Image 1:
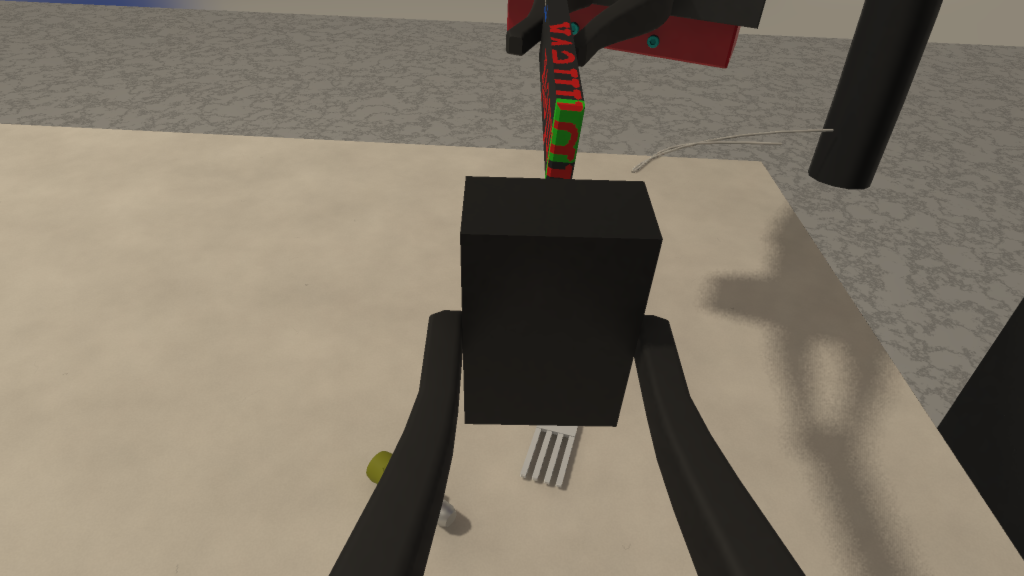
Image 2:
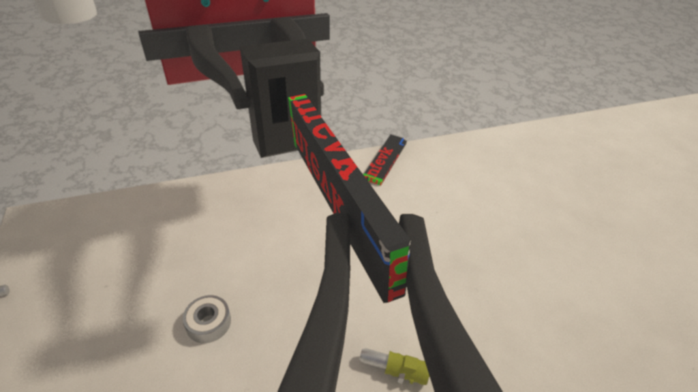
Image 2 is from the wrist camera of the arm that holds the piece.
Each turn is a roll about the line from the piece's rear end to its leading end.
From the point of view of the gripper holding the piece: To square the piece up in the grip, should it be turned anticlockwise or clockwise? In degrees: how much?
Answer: clockwise, 3.8°
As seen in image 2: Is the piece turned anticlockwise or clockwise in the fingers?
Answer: anticlockwise
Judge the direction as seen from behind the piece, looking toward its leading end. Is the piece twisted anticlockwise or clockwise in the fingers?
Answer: anticlockwise
